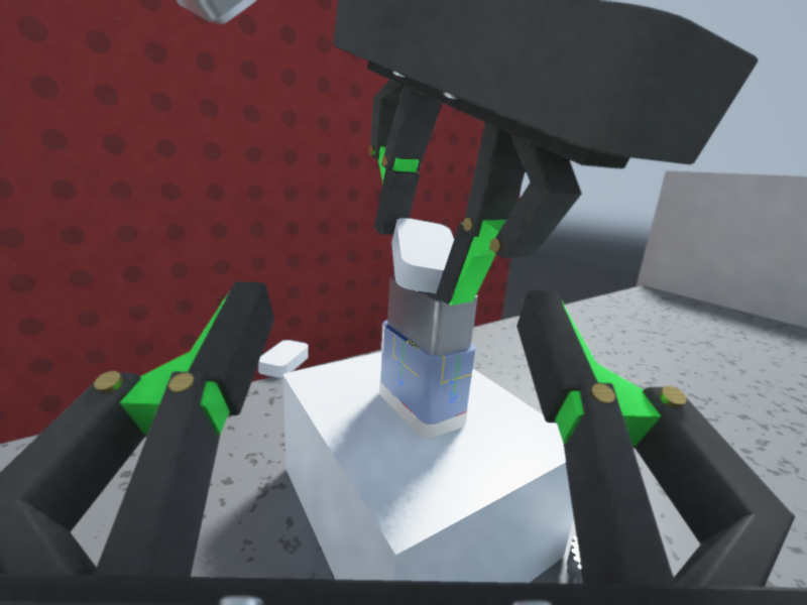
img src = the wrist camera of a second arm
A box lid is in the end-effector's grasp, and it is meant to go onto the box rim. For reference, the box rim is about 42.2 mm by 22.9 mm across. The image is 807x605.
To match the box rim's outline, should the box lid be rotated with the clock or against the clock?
against
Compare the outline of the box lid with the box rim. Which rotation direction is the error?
Clockwise
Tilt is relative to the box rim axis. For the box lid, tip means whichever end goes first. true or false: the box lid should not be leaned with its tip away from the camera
true
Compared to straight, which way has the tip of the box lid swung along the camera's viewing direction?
Away from the camera
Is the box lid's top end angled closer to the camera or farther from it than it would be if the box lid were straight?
It's angled closer to the camera.
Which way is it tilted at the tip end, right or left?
left
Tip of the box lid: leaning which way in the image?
Left
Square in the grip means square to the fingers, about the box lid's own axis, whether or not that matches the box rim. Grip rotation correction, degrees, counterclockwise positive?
+26°
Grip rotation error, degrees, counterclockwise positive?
-26°
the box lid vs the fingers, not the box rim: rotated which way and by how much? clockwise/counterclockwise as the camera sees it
clockwise, 26°
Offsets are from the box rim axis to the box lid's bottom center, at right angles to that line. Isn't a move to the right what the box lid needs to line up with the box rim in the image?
Yes
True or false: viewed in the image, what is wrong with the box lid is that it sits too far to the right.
False
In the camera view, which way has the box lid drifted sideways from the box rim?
To the left
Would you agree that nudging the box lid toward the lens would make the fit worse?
No
